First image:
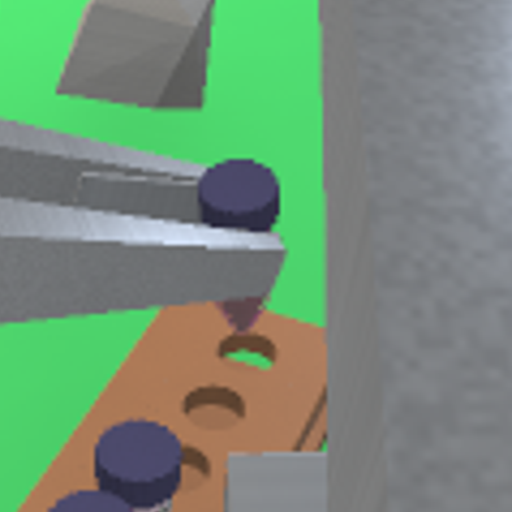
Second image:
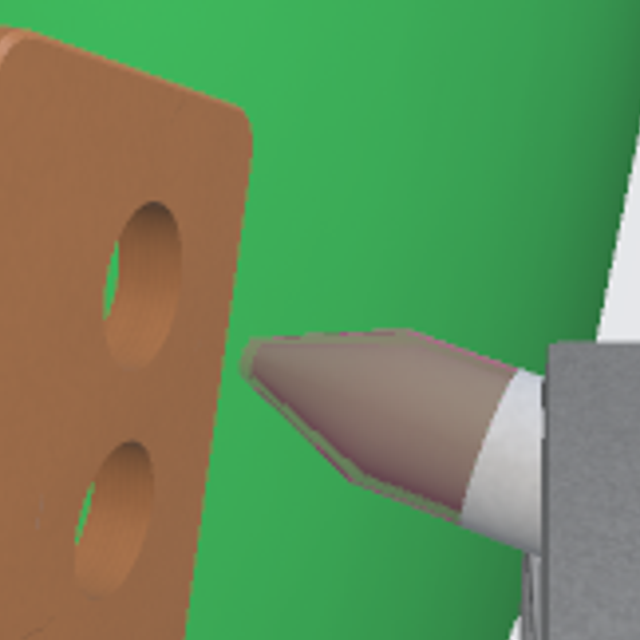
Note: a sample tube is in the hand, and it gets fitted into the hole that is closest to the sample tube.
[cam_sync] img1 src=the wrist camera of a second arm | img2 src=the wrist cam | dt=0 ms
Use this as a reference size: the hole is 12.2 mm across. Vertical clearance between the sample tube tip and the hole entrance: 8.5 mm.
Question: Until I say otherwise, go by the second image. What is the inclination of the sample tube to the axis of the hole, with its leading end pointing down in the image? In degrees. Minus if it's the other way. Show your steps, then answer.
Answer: Leading end at (248, 356)
20 mm back along its center line: (513, 456)
If it were straight, that would be at (526, 414)
The difference has a component of 43.7 px down in the image
At about 14.79 px/mm, that's 43.7 / 14.79 = 3.0 mm
Its rear end leans asin(3.0 / 20) = 9° that way, so its leading end points up in the image
=> -9
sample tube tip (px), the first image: (242, 329)
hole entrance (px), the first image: (247, 352)
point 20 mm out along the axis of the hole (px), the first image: (254, 274)
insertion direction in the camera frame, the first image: [-0.01, 0.81, 0.59]
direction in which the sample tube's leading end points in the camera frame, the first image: [0.07, 0.73, 0.68]
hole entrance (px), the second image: (145, 287)
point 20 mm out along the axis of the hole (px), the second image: (414, 341)
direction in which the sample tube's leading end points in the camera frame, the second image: [-0.92, -0.35, 0.16]
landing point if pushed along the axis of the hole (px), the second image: (137, 333)
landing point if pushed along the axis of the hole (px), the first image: (239, 361)
